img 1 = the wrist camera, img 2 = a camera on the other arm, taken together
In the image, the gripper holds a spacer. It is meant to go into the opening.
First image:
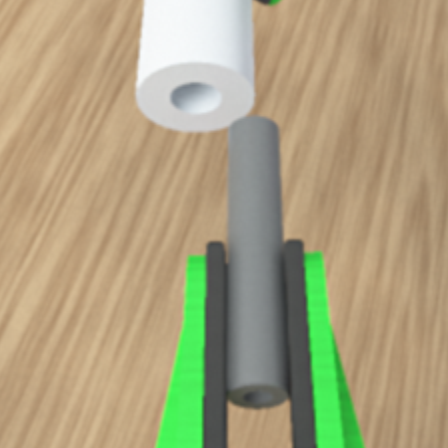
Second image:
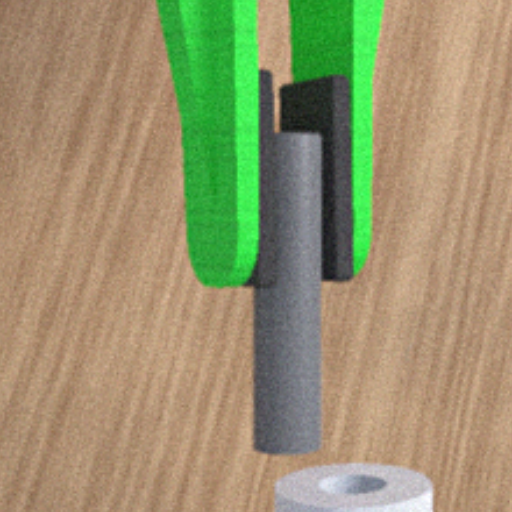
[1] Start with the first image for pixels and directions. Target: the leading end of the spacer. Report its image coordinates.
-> (253, 130)

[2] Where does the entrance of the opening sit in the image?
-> (195, 98)

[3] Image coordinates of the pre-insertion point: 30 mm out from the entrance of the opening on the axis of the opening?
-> (187, 334)

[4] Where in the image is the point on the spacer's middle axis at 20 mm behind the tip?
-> (256, 286)

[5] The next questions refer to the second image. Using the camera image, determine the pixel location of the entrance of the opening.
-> (353, 484)

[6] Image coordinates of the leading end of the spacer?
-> (287, 446)

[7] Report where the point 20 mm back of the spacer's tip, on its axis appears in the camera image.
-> (287, 245)

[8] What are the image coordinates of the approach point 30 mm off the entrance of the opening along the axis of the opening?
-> (348, 195)

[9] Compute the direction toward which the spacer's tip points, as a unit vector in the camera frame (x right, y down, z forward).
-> [0.00, 1.00, -0.04]

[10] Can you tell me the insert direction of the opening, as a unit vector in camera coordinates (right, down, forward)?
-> [0.02, 1.00, -0.04]

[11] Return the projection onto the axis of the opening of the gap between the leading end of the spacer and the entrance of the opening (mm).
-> 5.0

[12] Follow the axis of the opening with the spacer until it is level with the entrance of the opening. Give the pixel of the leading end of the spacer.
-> (287, 497)

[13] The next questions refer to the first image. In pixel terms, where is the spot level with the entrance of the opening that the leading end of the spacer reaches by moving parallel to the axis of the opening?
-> (252, 97)

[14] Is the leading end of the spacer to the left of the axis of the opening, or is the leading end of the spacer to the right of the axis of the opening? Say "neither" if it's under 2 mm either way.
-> Right

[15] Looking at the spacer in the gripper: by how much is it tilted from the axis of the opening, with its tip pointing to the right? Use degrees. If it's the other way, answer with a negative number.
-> 1

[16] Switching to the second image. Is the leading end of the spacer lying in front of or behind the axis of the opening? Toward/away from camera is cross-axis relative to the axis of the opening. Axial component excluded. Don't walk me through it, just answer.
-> In front
